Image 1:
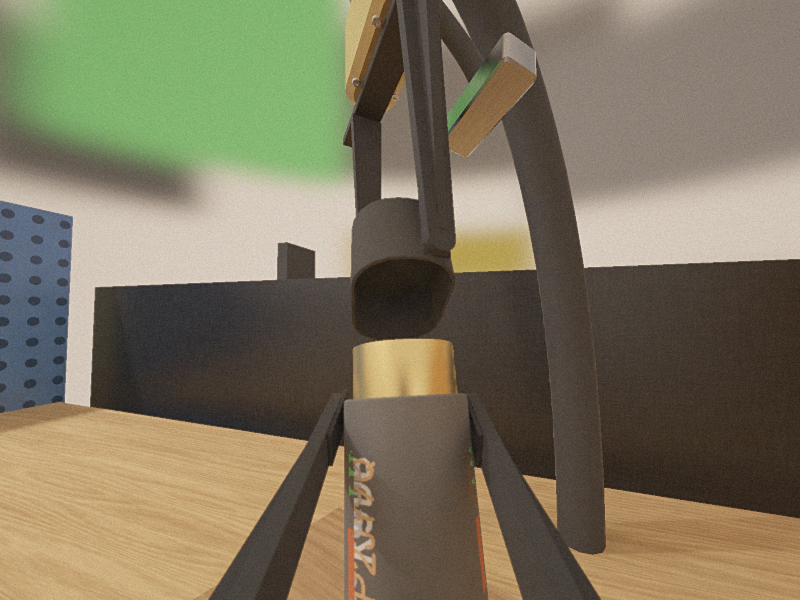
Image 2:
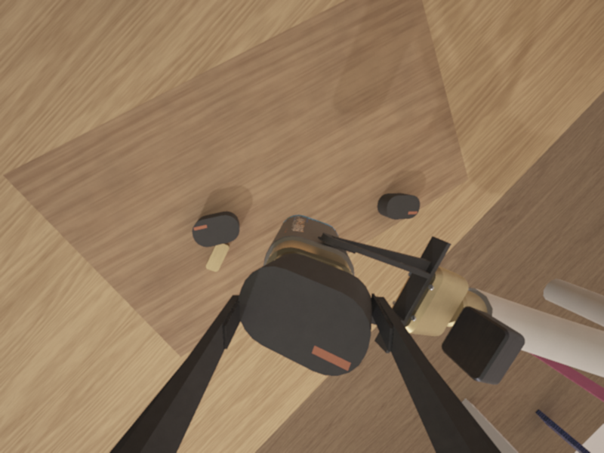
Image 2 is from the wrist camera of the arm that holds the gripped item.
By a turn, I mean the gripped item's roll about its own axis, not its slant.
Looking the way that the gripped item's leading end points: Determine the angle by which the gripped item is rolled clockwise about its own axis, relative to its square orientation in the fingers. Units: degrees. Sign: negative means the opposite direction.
17
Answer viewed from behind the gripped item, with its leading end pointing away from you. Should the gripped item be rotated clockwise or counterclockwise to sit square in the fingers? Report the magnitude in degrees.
17° counterclockwise
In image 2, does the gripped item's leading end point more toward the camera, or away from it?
Away
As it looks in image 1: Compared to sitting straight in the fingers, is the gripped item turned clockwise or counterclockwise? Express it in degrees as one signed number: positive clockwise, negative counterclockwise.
-17
